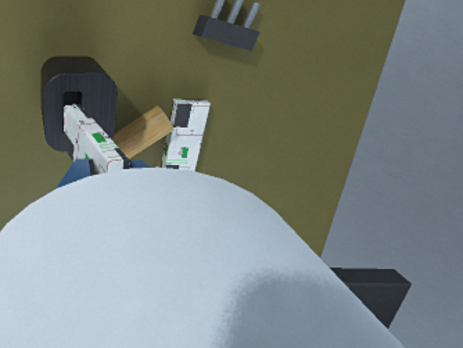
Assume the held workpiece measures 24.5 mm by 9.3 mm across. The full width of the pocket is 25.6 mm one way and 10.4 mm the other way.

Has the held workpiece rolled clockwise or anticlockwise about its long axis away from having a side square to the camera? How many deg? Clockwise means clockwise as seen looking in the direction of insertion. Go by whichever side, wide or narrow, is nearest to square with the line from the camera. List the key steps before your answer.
Across its leading end, its midline runs from (64, 126) to (78, 125)
Square to the camera, that would run from (65, 130) to (77, 121)
So it's rolled about 35° clockwise
=> Clockwise, 35°
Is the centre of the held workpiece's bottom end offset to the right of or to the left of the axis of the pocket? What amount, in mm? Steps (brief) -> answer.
Leading end at (71, 125), pocket at (72, 113)
Gap along the axis ≈ 8.3 mm
Pushed straight in, it lands at (69, 120)
Its miss has a component of 4.4 px to the left
Scale that way ≈ 1.8 px/mm
Offset = 4.4 / 1.8 = 2.4 mm
=> Left, 2.4 mm
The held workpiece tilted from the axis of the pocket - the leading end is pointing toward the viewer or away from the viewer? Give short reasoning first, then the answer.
Leading end at (71, 125)
30 mm back along its center line: (91, 153)
If it were straight, that would be at (79, 150)
The difference has a component of 7.0 px away from the viewer
At about 1.91 px/mm, that's 7.0 / 1.91 = 3.7 mm
Its back end leans asin(3.7 / 30) = 7° that way, so its leading end points toward the viewer
=> Toward
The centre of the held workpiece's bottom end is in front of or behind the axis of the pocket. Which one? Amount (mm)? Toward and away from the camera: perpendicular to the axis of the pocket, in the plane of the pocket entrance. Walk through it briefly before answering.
Leading end at (71, 125), pocket at (72, 113)
Gap along the axis ≈ 8.3 mm
Pushed straight in, it lands at (69, 120)
Its miss has a component of 5.4 px away from the viewer
Scale that way ≈ 1.68 px/mm
Offset = 5.4 / 1.68 = 3.2 mm
=> Behind, 3.2 mm
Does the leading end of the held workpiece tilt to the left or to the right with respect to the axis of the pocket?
Left
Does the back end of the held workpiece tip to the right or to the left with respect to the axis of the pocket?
Right
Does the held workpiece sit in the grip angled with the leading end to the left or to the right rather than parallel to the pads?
Left
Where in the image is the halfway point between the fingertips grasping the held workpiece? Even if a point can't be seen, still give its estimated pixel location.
(107, 172)
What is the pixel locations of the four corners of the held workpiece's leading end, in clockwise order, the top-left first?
(64, 106), (80, 104), (77, 144), (63, 146)
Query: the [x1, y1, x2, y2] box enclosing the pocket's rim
[62, 91, 82, 135]
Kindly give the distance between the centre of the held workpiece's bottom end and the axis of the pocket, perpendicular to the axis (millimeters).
4.1 mm
